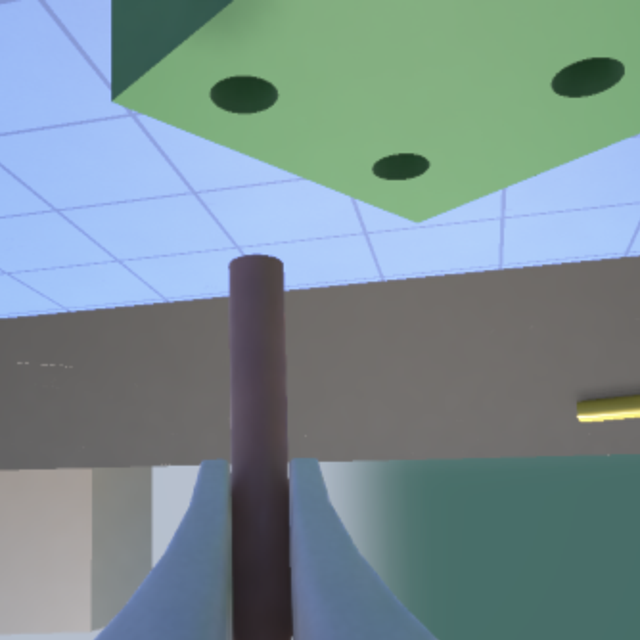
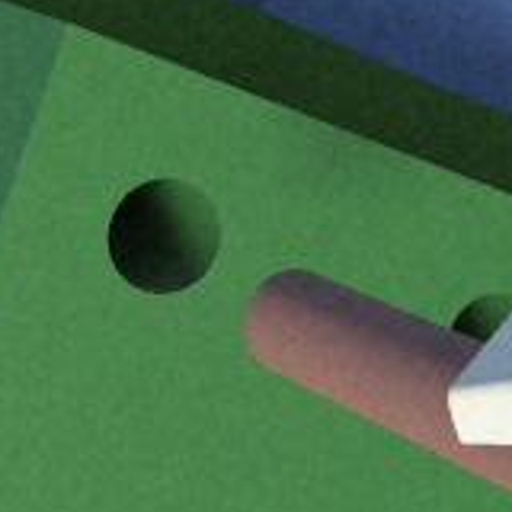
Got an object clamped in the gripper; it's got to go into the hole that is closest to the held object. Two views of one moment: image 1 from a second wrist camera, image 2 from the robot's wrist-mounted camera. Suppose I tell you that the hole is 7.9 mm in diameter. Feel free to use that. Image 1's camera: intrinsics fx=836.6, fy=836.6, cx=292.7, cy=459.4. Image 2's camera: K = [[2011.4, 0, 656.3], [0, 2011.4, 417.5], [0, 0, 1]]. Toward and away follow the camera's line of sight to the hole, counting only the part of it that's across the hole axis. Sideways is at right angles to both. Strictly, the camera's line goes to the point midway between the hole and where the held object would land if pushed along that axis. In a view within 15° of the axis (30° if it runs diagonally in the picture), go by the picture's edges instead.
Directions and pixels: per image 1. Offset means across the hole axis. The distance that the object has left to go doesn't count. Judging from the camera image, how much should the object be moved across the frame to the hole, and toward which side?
1.0 mm toward the left

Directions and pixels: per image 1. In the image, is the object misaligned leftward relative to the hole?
No

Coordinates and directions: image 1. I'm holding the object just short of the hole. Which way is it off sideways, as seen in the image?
Right.

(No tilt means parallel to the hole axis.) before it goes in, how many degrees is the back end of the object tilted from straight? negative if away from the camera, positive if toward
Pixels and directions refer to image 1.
+2°

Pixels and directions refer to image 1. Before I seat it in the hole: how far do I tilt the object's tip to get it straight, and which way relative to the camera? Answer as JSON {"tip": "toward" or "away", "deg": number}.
{"tip": "toward", "deg": 2}
